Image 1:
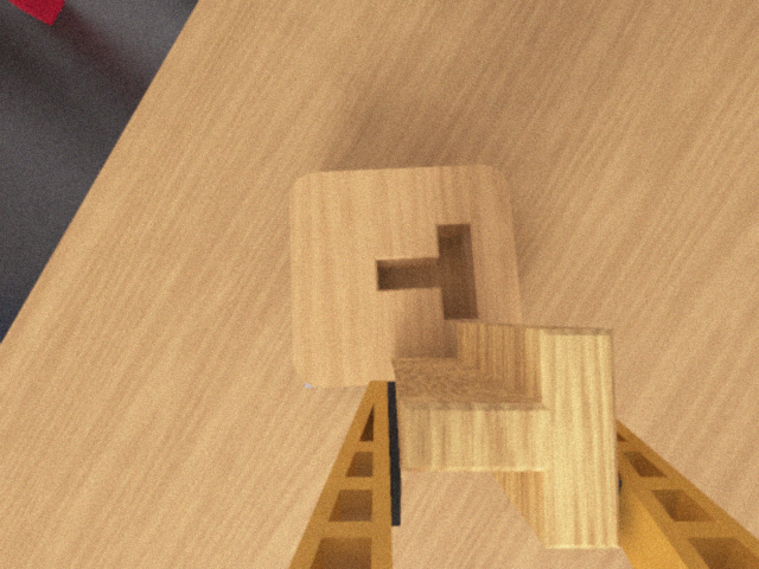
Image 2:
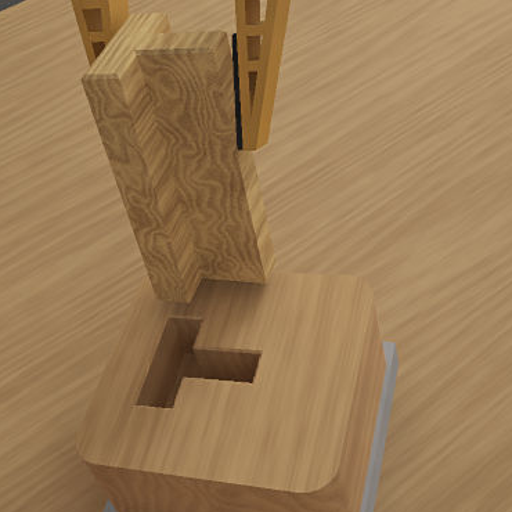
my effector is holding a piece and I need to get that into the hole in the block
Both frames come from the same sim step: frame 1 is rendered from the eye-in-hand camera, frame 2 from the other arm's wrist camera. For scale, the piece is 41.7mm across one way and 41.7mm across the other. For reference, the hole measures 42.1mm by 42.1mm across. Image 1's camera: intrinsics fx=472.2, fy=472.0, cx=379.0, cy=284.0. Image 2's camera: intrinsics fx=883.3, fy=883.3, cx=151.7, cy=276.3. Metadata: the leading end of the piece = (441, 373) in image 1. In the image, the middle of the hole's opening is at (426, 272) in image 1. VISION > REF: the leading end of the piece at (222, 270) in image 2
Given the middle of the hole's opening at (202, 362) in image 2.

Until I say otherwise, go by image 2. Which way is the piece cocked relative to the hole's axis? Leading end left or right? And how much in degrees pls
3° left

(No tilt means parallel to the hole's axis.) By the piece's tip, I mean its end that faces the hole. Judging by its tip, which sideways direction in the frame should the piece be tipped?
Right

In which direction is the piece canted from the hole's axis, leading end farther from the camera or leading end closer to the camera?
closer

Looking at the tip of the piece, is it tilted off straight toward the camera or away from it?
Toward

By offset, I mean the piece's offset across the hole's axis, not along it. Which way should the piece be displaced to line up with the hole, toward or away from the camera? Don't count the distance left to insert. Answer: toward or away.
toward

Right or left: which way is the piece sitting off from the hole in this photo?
right

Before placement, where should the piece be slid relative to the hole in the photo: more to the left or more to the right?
It should be slid more to the left.

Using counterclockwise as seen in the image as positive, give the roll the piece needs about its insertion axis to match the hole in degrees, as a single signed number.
3

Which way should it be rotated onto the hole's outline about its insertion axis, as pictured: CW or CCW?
CCW
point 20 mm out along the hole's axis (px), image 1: (431, 262)
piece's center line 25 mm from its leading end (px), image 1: (450, 382)
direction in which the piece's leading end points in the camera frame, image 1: [0.00, 0.07, 1.00]
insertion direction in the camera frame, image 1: [-0.01, 0.16, 0.99]
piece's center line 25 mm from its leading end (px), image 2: (210, 223)
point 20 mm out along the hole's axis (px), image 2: (188, 329)
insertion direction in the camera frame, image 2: [0.29, 0.66, 0.69]
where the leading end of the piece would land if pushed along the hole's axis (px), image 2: (224, 276)
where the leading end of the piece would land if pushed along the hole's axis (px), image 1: (439, 373)

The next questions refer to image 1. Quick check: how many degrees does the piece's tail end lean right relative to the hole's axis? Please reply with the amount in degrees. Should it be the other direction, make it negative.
-1

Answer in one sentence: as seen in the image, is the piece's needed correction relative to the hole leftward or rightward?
Its needed correction is leftward.
